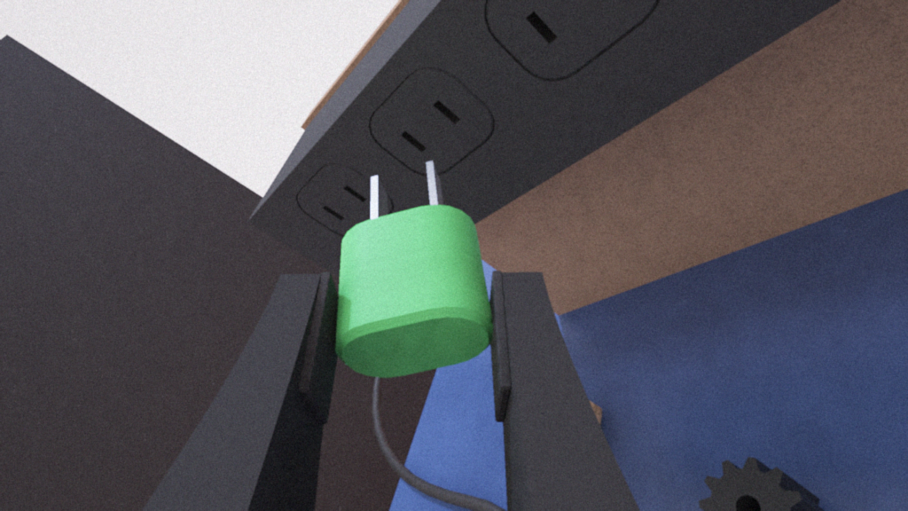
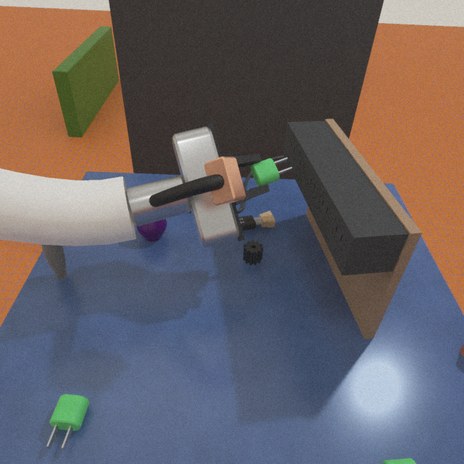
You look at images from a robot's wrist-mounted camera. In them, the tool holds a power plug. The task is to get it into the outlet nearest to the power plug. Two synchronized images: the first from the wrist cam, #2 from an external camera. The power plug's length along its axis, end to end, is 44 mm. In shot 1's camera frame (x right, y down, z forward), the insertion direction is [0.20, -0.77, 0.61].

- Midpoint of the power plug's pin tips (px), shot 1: [406, 178]
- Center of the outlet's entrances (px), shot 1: [429, 127]
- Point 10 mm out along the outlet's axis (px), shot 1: [419, 154]
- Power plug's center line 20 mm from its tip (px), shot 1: [409, 244]
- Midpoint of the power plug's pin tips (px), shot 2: [289, 163]
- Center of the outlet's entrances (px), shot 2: [302, 164]
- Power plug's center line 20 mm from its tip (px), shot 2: [273, 169]
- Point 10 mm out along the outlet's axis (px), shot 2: [293, 164]
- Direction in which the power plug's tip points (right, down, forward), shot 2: [0.92, -0.36, 0.16]
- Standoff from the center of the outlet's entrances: 14 mm
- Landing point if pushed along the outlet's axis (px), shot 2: [300, 163]
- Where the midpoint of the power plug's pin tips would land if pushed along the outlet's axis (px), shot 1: [420, 139]
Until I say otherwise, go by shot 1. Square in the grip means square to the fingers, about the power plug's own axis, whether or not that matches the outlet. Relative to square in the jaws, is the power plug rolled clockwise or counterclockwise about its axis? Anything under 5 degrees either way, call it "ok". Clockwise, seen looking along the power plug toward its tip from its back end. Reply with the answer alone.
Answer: Counterclockwise
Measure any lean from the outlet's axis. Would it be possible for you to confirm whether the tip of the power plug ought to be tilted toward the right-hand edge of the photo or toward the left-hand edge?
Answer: It ought to be tilted toward the right-hand edge.
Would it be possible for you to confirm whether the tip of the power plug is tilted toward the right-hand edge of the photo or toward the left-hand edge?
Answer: It is tilted toward the left-hand edge.
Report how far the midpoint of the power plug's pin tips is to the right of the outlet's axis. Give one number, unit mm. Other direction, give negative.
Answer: -1
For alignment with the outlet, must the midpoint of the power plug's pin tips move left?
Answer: No
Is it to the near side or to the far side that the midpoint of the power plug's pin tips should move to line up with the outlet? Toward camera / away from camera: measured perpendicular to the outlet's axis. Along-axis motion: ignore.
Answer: Near side
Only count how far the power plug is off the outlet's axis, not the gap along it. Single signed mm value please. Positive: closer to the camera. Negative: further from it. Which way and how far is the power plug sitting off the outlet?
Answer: -4
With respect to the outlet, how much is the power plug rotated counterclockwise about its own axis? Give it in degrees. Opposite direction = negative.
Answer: -35
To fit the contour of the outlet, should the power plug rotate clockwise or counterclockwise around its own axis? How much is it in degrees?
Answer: 35 degrees counterclockwise
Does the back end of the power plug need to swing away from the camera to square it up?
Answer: Yes
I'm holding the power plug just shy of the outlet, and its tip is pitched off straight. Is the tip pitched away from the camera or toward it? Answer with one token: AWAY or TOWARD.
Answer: AWAY
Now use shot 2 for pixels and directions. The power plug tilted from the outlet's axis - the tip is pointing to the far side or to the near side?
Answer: Far side
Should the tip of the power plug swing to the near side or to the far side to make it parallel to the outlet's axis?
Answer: Near side
